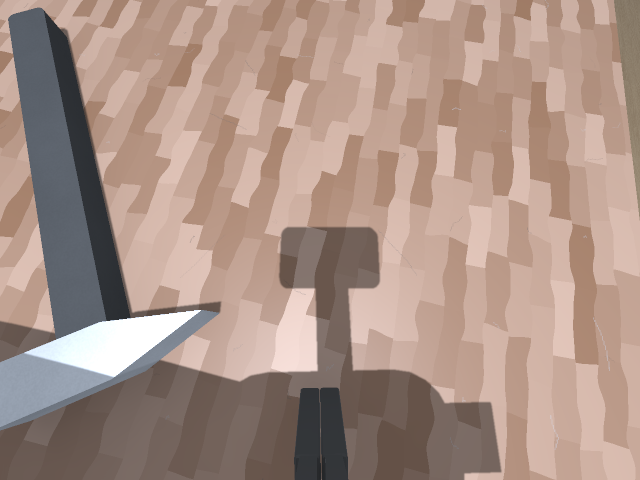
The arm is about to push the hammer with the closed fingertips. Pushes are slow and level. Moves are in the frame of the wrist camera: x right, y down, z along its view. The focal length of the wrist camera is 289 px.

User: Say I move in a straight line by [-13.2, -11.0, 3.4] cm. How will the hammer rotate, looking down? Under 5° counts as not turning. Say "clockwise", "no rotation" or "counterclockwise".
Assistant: counterclockwise
